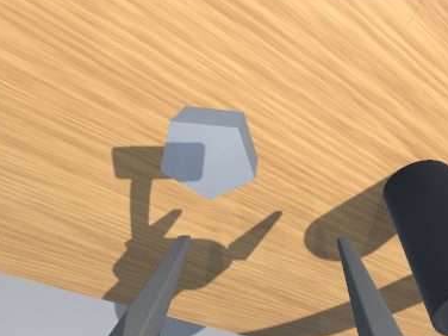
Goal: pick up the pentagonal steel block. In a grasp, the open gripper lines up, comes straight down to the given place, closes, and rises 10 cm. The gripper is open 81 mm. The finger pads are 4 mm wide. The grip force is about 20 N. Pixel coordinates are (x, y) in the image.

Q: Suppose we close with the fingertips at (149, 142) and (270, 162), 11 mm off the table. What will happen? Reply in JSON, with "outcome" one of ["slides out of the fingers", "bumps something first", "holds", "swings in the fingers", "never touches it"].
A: {"outcome": "holds"}
